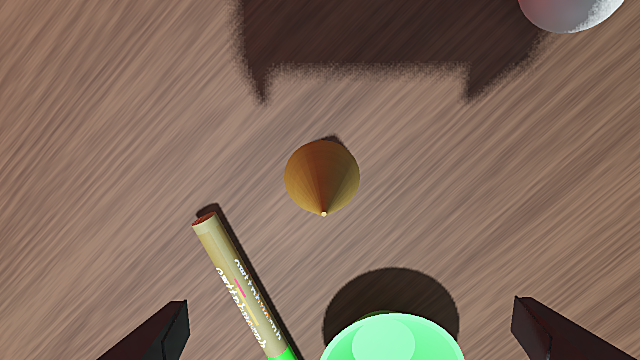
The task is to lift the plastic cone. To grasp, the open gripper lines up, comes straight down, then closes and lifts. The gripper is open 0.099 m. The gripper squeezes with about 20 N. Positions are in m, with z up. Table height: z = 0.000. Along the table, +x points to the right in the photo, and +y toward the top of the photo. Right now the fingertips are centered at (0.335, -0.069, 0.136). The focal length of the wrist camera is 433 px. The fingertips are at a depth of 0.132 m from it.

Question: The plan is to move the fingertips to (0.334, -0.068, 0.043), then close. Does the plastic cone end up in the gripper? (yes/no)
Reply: yes

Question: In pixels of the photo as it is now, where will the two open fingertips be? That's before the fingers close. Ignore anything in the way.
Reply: (239, 210) and (432, 208)
